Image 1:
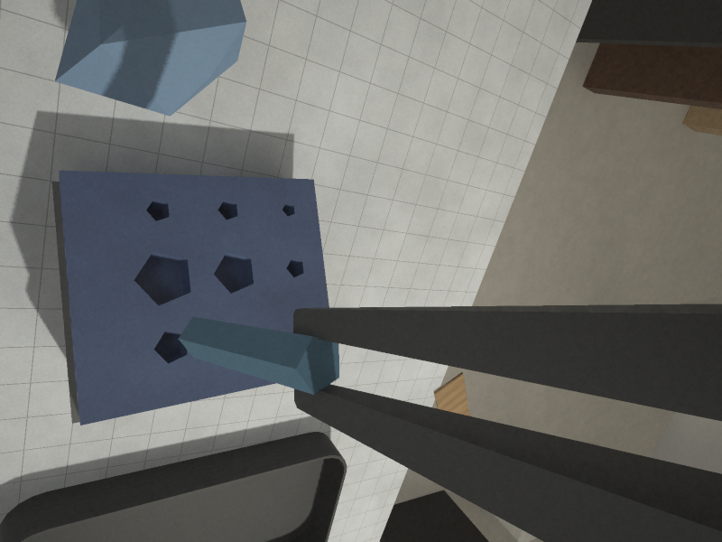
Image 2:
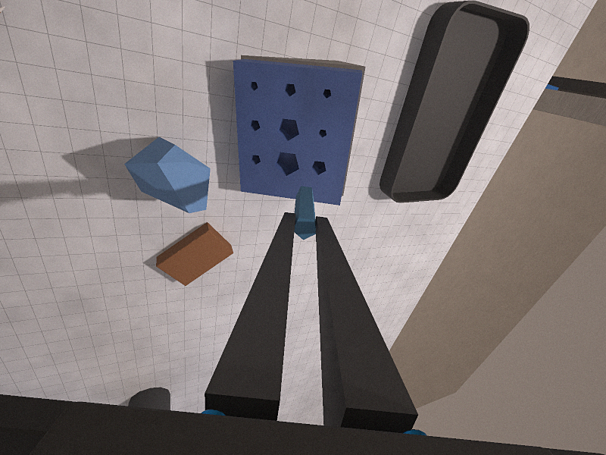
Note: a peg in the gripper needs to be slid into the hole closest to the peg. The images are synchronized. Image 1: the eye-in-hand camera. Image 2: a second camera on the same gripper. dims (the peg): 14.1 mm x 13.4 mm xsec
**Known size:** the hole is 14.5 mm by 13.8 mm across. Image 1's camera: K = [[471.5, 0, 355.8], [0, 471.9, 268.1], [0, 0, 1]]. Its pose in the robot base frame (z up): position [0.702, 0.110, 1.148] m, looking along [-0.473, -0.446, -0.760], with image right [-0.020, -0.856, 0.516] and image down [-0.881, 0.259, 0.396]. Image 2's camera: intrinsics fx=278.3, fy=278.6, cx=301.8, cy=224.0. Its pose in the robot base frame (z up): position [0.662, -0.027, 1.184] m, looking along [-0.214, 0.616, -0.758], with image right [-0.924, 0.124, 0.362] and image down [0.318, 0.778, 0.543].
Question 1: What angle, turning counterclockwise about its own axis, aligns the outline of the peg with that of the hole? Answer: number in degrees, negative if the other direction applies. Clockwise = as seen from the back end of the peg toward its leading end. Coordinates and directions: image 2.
3
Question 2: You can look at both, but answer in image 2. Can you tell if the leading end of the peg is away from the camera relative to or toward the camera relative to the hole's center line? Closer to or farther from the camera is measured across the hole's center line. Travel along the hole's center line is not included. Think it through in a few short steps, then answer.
Leading end at (305, 194), hole at (318, 167)
Gap along the axis ≈ 55.0 mm
Pushed straight in, it lands at (313, 167)
Its miss has a component of 1.7 px away from the camera
Scale that way ≈ 0.99 px/mm
Offset = 1.7 / 0.99 = 1.7 mm
Answer: away
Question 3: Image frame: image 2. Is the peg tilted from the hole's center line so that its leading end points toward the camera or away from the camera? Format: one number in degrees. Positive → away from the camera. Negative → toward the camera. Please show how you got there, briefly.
If it were straight, the peg would be seen about 28° from end-on
It's seen about 17° from end-on
Its back end leans 28 - 17 = 11° toward the camera, so its leading end points away from the camera
Answer: 11
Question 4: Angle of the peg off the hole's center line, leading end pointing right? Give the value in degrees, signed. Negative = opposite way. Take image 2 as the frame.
-5
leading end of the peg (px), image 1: (199, 336)
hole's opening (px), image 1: (172, 346)
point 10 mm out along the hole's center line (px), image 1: (176, 347)
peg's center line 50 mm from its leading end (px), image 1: (280, 355)
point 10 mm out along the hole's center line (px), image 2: (317, 171)
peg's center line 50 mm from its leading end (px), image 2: (305, 217)
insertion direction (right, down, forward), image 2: [0.16, -0.54, 0.82]
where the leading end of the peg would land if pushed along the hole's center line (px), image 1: (169, 336)
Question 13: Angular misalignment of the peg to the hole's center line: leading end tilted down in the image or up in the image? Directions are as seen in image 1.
up
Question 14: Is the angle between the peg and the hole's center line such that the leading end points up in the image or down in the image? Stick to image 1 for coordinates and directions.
up
